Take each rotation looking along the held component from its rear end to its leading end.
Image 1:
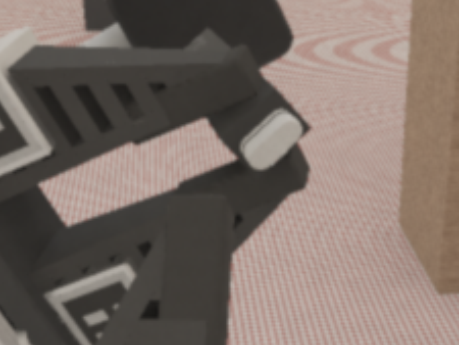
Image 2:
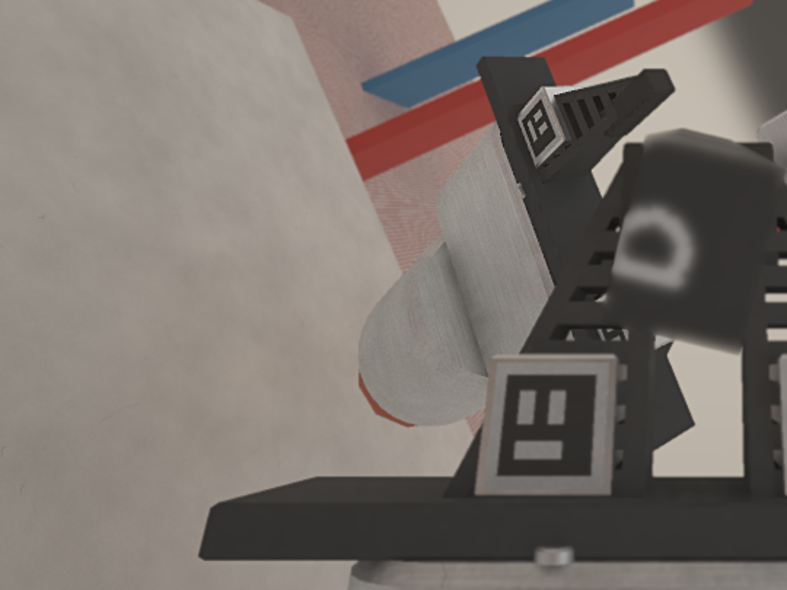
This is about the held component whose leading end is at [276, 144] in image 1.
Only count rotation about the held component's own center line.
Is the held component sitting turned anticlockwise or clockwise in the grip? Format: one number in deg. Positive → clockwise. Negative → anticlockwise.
14
